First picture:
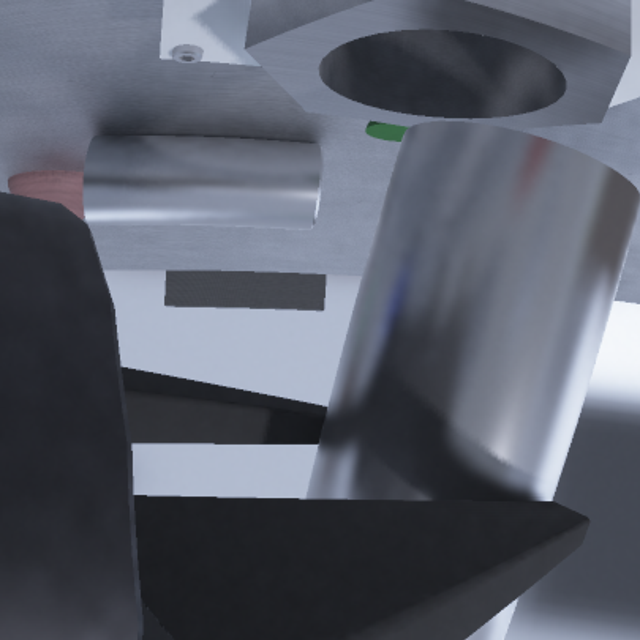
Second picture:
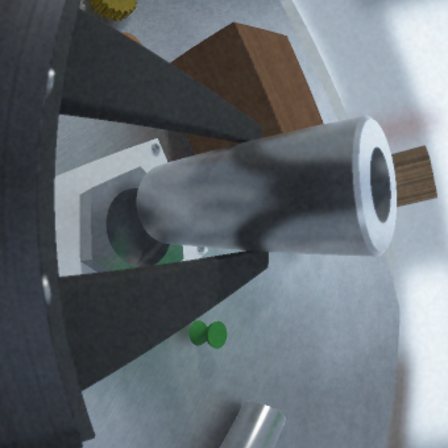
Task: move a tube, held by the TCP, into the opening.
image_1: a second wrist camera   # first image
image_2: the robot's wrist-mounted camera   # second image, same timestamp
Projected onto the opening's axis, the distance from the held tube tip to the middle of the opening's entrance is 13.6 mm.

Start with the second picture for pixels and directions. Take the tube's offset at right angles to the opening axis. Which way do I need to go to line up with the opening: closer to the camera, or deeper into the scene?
Closer to the camera.

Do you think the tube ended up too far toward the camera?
No

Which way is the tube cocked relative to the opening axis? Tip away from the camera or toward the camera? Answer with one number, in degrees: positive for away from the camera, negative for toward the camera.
+9

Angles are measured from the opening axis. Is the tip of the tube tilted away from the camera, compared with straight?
Yes

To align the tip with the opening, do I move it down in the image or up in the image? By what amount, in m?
down, 0.0068 m

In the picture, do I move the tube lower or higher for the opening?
Move it lower in the picture.
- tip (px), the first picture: (522, 169)
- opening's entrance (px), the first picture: (442, 81)
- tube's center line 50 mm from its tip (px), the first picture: (435, 468)
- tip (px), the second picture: (171, 203)
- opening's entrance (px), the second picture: (141, 227)
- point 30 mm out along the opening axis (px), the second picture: (182, 216)
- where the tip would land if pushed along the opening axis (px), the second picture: (154, 208)
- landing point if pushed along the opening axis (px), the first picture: (526, 91)

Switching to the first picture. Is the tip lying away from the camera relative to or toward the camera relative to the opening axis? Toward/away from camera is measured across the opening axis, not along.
away

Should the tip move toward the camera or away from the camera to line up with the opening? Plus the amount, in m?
toward, 0.0020 m
